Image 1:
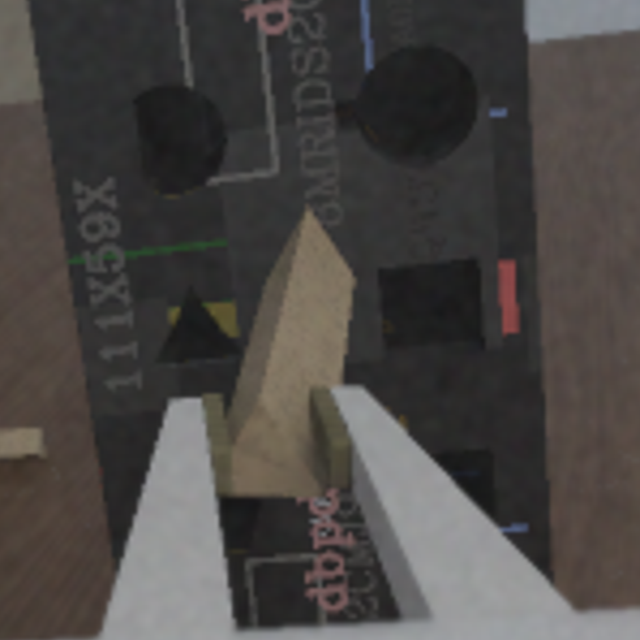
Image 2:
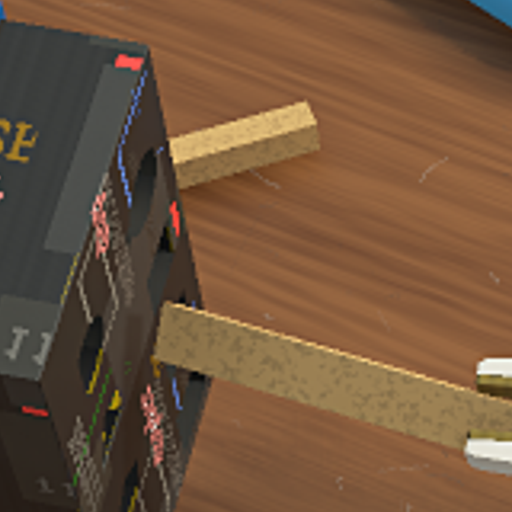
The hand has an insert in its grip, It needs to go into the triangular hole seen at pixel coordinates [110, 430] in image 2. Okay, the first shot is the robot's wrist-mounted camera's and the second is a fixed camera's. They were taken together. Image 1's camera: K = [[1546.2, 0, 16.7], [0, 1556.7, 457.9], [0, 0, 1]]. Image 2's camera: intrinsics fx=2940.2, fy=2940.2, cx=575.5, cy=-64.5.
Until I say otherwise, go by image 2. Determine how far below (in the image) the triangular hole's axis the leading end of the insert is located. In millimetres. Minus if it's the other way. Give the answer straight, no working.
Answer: -19.8
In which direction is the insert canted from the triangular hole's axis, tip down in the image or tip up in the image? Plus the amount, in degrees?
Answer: 5.9° up
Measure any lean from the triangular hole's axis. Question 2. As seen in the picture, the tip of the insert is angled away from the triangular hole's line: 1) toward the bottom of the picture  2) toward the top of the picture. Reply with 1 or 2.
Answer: 2
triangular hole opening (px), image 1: (196, 337)
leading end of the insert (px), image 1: (309, 255)
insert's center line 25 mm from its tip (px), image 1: (295, 318)
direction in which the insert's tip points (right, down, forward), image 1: [0.23, -0.41, 0.88]
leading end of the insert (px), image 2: (164, 321)
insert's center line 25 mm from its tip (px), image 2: (302, 362)
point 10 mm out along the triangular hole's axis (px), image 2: (166, 440)
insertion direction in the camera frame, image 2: [-0.98, -0.16, 0.10]
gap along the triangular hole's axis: 6.3 mm
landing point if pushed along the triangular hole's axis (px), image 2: (129, 315)
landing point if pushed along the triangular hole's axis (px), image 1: (308, 243)
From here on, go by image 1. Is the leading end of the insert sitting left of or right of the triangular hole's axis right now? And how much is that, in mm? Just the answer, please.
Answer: 14.7 mm right
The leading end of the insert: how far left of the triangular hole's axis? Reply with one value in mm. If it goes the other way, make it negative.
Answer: -14.7
